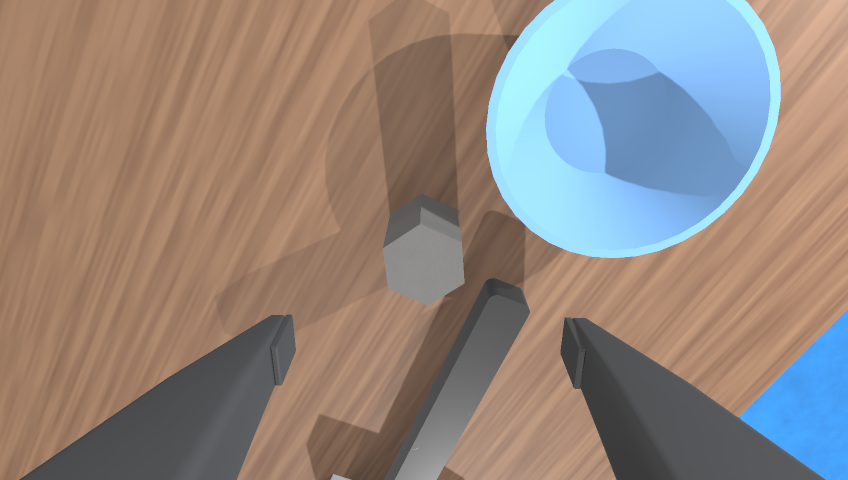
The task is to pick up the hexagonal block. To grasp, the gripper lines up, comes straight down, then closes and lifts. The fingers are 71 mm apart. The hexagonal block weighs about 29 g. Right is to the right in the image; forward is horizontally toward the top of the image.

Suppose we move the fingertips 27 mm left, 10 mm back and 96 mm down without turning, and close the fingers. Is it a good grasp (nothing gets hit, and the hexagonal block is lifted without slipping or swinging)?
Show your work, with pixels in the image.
Open fingertips: [287, 233] and [448, 235]
Their height above the table: 11 mm
Way in: a finger hits the hexagonal block at [454, 248].
Answer: No.
